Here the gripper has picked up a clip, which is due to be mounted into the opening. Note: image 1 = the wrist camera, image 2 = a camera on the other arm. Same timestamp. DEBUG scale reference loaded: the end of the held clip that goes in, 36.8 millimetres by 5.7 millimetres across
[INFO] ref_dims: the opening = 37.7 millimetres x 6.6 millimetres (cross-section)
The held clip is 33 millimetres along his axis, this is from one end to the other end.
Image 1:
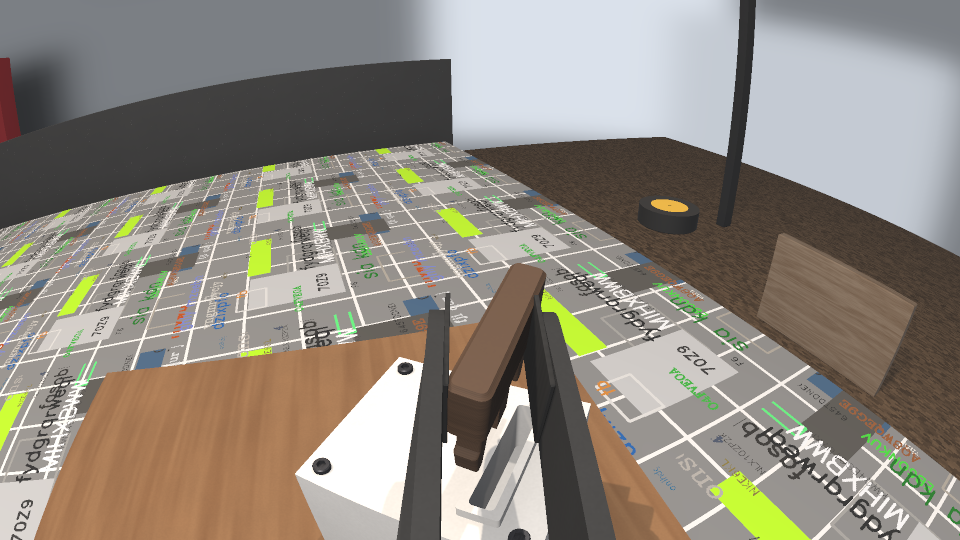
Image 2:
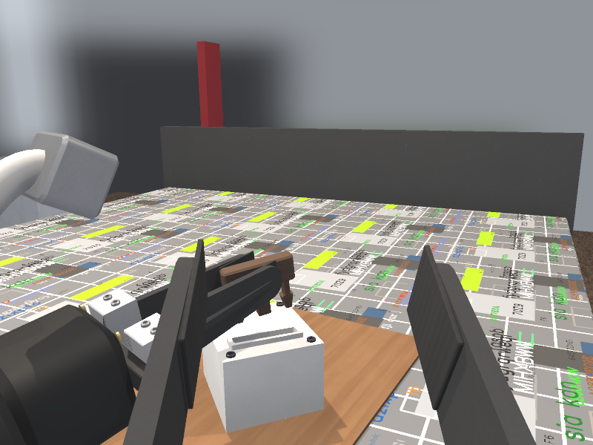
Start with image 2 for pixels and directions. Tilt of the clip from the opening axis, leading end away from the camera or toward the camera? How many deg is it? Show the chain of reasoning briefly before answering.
If it were straight, the clip would be seen about 66° from end-on
It's seen about 57° from end-on
Its top leans 66 - 57 = 9° toward the camera, so its leading end points away from the camera
=> Away, 9°

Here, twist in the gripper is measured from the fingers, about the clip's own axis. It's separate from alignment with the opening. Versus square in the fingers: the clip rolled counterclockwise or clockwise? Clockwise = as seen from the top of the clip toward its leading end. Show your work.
Across its leading end, its midline runs from [236, 321] to [290, 304]
Square in the fingers, that would run from [241, 326] to [284, 299]
So it's rolled about 23° clockwise
=> Clockwise

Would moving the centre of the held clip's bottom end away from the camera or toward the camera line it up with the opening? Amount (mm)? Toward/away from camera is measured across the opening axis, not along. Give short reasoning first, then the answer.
Image 2: leading end at [263, 312], opening at [265, 334]
Image 1: leading end at [490, 415], opening at [507, 452]
Let g be the gap along the axis, d the offset away from image 2's camera, and s the offset to the right in image 2
s ≈ -0.5 mm
In image 2 it looks 12.3 mm out along the axis: 0.9 g + 0.44 d = 12.3
In image 1 it looks -4.6 mm across the axis (right is positive): -0.83 d + 0.56 s = -4.6
Solving: g = 11.1 mm, d = 5.2 mm
=> Toward, 5.2 mm

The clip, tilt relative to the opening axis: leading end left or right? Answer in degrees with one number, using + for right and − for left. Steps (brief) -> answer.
Leading end at [263, 312]
30 mm back along its center line: [257, 266]
If it were straight, that would be at [262, 262]
The difference has a component of 5.2 px left
At about 1.81 px/mm, that's 5.2 / 1.81 = 2.9 mm
Its top leans asin(2.9 / 30) = 6° that way, so its leading end points right
=> +6

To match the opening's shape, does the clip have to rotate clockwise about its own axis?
Yes

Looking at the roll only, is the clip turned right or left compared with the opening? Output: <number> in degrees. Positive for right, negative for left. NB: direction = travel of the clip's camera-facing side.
+2

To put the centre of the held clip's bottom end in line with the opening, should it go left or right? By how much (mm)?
Right, 0.5 mm
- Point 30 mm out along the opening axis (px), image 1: [510, 363]
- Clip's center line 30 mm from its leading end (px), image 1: [501, 329]
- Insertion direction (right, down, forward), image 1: [0.01, 0.89, 0.45]
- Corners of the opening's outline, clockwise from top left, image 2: [231, 338], [294, 326], [298, 331], [234, 343]
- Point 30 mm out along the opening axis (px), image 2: [263, 284]
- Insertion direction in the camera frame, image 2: [0.01, 0.97, 0.23]
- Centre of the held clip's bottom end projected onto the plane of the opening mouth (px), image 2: [264, 330]
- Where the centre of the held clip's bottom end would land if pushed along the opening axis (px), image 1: [490, 444]

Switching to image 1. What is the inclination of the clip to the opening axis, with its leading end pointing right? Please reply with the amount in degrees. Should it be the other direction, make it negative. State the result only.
-5

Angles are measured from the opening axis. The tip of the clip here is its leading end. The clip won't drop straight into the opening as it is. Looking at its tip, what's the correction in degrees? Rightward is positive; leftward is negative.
+5°

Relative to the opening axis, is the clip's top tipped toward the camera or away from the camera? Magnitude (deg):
Toward, 10°

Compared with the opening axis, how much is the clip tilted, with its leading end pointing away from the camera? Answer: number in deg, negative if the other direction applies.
+10
